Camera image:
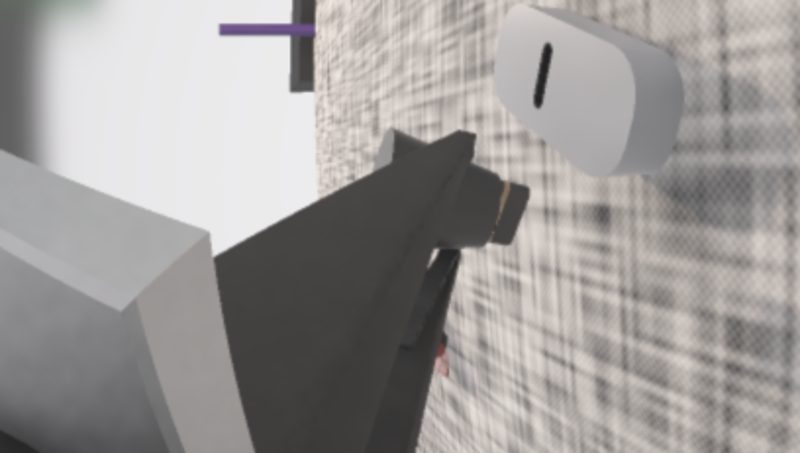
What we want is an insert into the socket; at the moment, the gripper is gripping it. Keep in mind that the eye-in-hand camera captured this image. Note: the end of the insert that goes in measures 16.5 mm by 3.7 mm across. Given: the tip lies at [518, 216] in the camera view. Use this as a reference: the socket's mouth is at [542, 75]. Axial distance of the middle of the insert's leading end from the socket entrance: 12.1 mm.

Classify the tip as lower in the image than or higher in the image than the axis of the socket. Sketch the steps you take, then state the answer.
Tip at [518, 216], socket at [542, 75]
Gap along the axis ≈ 12.1 mm
Pushed straight in, it lands at [560, 212]
Its miss has a component of 137.4 px toward the bottom of the picture
Scale that way ≈ 3.9 px/mm
Offset = 137.4 / 3.9 = 35.2 mm
Answer: Lower

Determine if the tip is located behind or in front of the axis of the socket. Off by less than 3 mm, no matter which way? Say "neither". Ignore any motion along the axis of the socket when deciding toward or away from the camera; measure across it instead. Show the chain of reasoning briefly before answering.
Tip at [518, 216], socket at [542, 75]
Gap along the axis ≈ 12.1 mm
Pushed straight in, it lands at [560, 212]
Its miss has a component of 14.7 px toward the viewer
Scale that way ≈ 2.0 px/mm
Offset = 14.7 / 2.0 = 7.4 mm
Answer: In front

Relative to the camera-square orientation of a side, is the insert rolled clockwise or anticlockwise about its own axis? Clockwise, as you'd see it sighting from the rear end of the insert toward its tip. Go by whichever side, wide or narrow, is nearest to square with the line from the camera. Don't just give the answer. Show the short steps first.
Across its tip, its midline runs from [508, 243] to [529, 188]
Square to the camera, that would run from [513, 247] to [524, 185]
So it's rolled about 25° clockwise
Answer: Clockwise

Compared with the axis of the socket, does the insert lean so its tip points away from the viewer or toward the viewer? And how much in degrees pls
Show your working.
Tip at [518, 216]
10 mm back along its center line: [480, 209]
If it were straight, that would be at [481, 220]
The difference has a component of 1.6 px away from the viewer
At about 1.77 px/mm, that's 1.6 / 1.77 = 0.9 mm
Its rear end leans asin(0.9 / 10) = 5° that way, so its tip points toward the viewer
Answer: Toward, 5°

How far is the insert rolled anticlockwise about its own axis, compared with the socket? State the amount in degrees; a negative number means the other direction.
0

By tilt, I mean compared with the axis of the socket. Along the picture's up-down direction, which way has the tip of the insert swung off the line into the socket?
Downward

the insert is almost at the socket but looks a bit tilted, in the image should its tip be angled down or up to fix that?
its tip should be angled up.
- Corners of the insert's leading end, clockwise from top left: [527, 185], [531, 192], [510, 247], [506, 239]
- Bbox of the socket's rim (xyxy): [534, 43, 551, 107]
